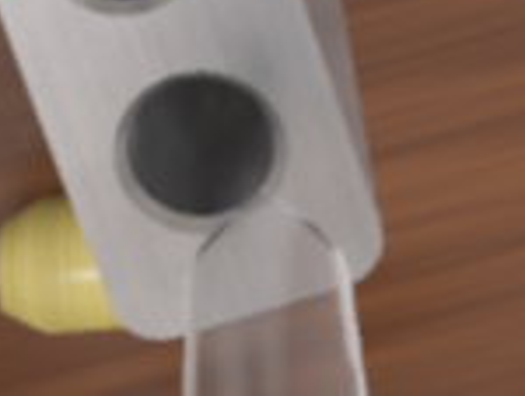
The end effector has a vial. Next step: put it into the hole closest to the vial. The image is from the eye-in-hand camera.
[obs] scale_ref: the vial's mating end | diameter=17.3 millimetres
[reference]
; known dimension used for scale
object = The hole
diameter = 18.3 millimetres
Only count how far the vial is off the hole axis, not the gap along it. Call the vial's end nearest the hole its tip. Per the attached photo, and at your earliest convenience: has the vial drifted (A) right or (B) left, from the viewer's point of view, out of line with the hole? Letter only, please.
A
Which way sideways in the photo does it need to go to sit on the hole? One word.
left
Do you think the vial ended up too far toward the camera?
No
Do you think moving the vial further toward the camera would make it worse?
No
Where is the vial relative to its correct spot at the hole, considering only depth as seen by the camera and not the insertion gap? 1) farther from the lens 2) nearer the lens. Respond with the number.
1
